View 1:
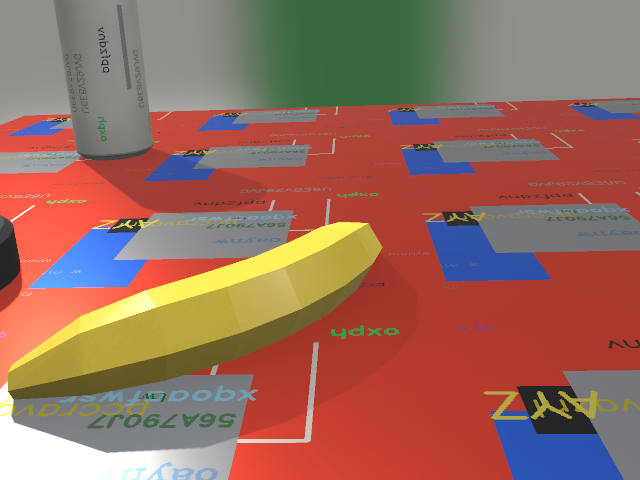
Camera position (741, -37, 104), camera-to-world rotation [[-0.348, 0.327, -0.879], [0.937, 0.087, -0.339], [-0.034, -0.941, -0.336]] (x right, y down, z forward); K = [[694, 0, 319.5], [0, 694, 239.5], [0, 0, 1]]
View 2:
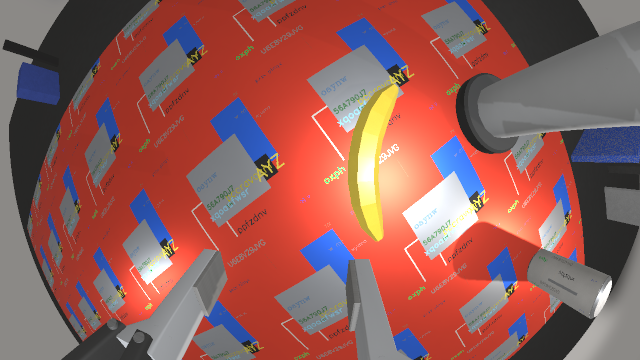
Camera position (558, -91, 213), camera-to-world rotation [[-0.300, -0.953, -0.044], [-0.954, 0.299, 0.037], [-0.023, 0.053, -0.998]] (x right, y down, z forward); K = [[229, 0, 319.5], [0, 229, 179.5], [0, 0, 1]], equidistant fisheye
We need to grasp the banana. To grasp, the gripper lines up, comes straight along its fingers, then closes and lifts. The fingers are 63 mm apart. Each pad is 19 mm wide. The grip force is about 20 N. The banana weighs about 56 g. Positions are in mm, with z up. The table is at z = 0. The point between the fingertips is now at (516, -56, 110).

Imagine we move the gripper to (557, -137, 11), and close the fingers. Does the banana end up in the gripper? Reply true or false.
true
